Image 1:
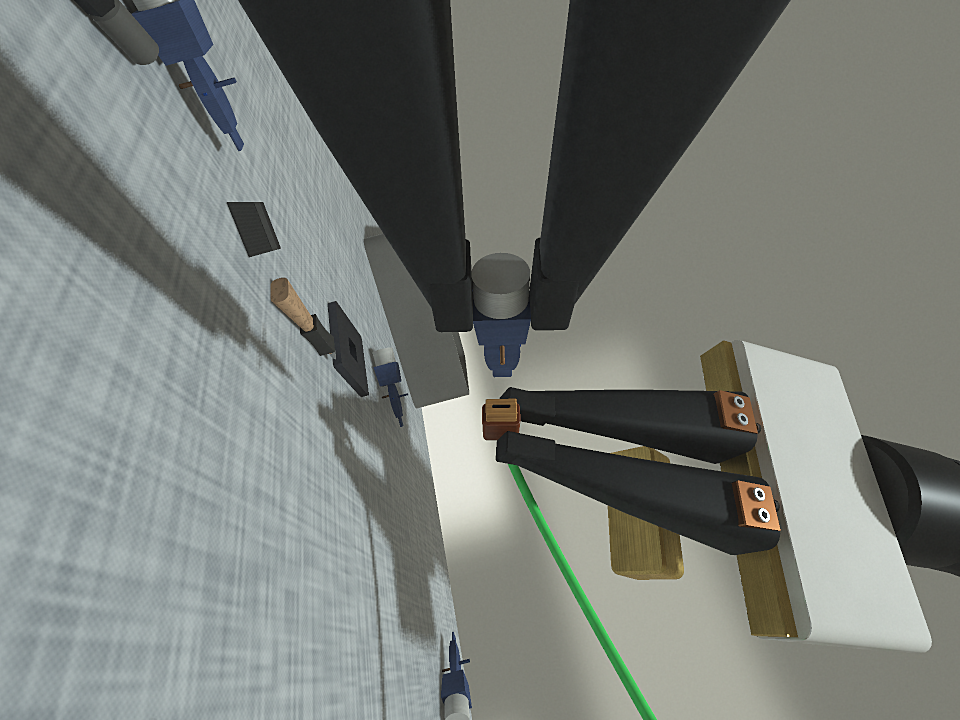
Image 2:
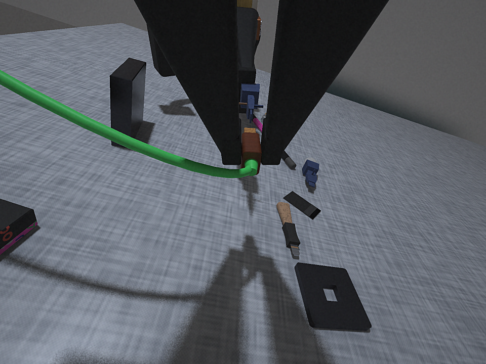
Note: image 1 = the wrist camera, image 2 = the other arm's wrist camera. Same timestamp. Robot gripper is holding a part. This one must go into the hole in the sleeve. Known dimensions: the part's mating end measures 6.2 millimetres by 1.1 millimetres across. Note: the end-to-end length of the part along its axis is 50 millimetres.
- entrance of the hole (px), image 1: (501, 406)
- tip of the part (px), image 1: (502, 375)
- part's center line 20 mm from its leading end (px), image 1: (501, 342)
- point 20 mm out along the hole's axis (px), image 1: (502, 381)
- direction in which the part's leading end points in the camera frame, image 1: [0.05, 0.51, 0.86]
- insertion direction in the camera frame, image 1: [0.03, 0.48, 0.88]
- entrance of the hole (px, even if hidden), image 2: (248, 136)
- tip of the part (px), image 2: (250, 118)
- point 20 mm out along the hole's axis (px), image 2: (247, 118)
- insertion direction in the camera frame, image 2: [0.03, 0.68, -0.73]
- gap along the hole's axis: 20 mm
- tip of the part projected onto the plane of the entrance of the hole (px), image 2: (252, 136)
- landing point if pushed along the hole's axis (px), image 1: (501, 400)
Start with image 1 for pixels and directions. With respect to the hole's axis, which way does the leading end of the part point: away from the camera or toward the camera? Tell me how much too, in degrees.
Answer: toward, 1.9°
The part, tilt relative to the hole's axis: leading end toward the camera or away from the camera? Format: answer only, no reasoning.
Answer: toward
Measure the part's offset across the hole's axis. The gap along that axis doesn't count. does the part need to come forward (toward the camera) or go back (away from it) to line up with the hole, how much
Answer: forward, 2 mm
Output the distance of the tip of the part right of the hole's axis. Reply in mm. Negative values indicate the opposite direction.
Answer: 0
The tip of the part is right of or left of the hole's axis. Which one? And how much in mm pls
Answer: 0 mm
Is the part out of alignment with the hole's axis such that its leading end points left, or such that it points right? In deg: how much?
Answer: right, 1.3°
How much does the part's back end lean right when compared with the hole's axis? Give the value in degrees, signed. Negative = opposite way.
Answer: -1.3
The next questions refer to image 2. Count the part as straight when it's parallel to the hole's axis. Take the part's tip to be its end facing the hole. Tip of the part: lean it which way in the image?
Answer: Right
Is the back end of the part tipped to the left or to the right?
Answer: right
